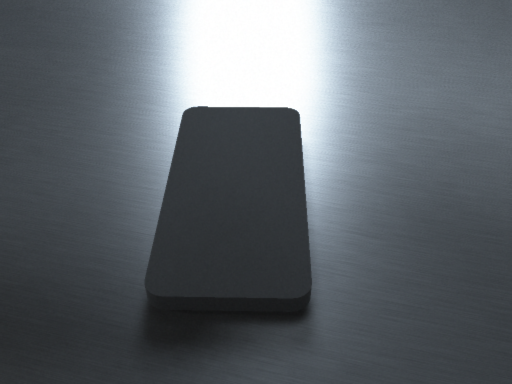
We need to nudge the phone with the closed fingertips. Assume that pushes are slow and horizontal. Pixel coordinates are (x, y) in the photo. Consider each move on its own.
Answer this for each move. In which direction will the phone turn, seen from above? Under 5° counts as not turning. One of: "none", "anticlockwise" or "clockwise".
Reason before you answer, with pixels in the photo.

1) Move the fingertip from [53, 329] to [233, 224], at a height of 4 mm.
Center of mass: [236, 189]
Looking along the push, its line passes 20 mm right of the center of mass.
Pushing on the right turns it counterclockwise.
Answer: anticlockwise

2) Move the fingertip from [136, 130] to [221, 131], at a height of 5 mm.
Center of mass: [236, 189]
Looking along the push, its line passes 59 mm left of the center of mass.
Pushing on the left turns it clockwise.
Answer: clockwise

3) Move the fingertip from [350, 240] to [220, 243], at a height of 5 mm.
Center of mass: [236, 189]
Looking along the push, its line passes 42 mm left of the center of mass.
Pushing on the left turns it clockwise.
Answer: clockwise
